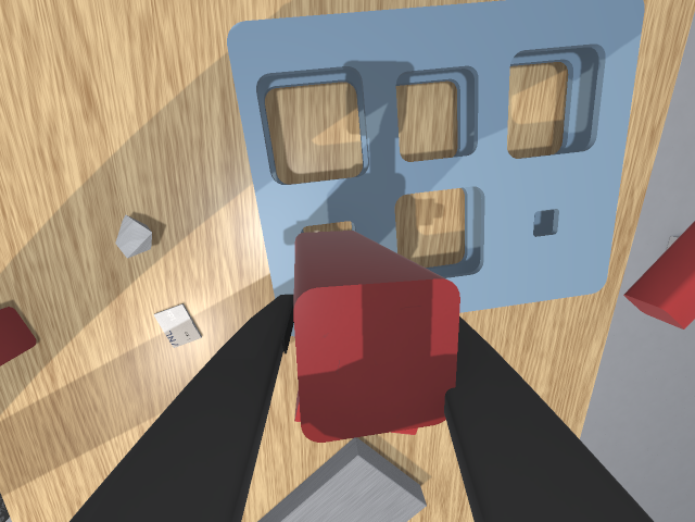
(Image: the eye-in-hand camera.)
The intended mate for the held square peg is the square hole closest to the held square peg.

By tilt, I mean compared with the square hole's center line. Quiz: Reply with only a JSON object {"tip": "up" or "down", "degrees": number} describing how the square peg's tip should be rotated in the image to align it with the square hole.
{"tip": "up", "degrees": 4}
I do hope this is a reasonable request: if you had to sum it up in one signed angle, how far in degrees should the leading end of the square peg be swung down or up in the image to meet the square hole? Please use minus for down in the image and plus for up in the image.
+4°
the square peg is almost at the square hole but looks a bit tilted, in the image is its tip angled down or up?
its tip is angled down.
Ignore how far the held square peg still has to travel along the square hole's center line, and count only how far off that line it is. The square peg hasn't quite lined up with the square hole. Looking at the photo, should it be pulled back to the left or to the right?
It should be pulled back to the right.
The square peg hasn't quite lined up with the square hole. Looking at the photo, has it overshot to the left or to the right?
It has overshot to the left.
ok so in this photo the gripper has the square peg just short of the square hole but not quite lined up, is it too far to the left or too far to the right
too far to the left
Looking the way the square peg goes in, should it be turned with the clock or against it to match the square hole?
Against it
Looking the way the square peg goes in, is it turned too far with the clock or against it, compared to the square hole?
With it
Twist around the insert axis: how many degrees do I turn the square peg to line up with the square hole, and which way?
5°, counterclockwise
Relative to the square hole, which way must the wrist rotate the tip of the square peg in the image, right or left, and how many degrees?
Right, 4 degrees
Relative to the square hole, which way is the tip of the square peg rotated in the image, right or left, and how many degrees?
Left, 4 degrees
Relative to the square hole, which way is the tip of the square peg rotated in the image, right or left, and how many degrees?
Left, 4 degrees
